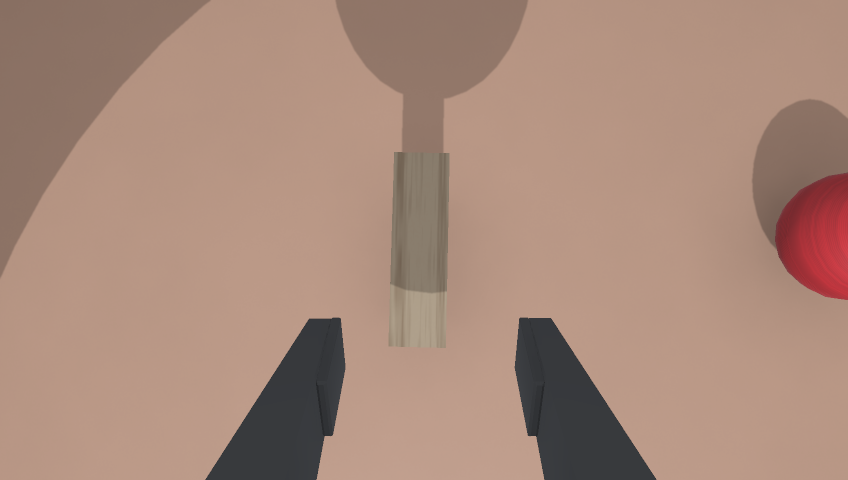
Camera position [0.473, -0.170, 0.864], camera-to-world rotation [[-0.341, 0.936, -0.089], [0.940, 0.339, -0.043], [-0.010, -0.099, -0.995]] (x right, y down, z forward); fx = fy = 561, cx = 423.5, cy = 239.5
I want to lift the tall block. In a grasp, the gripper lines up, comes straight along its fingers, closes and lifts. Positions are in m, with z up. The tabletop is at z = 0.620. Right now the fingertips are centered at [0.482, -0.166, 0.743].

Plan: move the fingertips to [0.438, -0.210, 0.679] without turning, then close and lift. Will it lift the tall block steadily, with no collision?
No.

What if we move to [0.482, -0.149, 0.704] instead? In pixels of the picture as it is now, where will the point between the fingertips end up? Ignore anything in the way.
[488, 352]

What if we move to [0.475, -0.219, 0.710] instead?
[260, 242]

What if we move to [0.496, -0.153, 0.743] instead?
[468, 426]

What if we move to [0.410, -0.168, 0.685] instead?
[498, 117]
